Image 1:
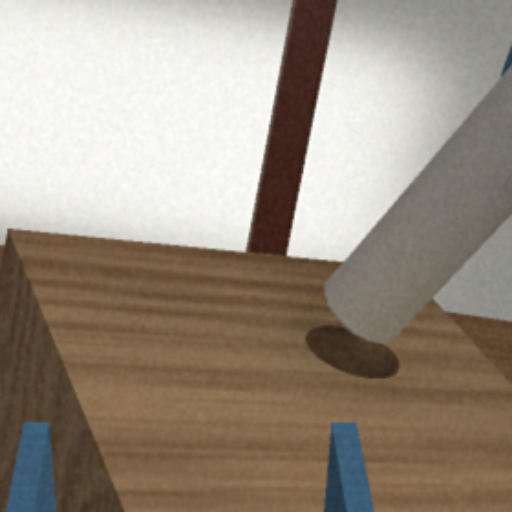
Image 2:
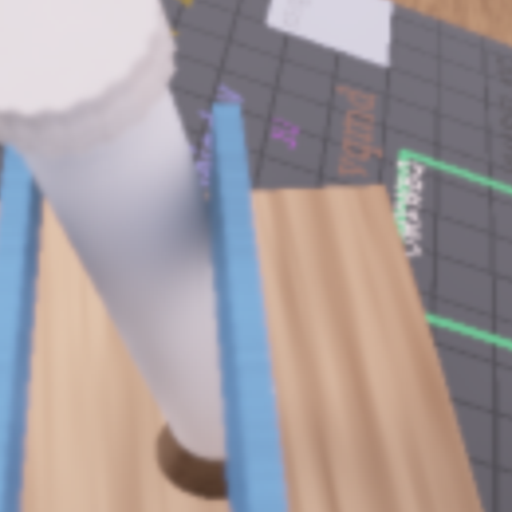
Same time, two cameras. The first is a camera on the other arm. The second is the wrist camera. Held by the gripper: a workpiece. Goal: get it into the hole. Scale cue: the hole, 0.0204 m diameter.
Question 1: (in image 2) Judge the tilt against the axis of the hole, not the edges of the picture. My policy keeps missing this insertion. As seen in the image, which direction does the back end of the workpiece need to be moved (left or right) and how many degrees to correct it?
Right, 13 degrees
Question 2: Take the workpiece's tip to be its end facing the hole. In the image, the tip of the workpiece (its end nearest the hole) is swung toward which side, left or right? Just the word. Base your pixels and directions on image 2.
right
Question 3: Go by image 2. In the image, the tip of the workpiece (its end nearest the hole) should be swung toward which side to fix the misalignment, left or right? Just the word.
left
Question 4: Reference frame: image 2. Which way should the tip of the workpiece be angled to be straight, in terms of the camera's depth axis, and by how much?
Toward the camera, 15°
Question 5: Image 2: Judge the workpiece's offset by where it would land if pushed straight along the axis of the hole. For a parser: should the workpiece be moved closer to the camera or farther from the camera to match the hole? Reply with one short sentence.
It should be moved closer to the camera.
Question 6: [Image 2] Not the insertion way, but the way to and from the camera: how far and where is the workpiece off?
2 mm too far from the camera
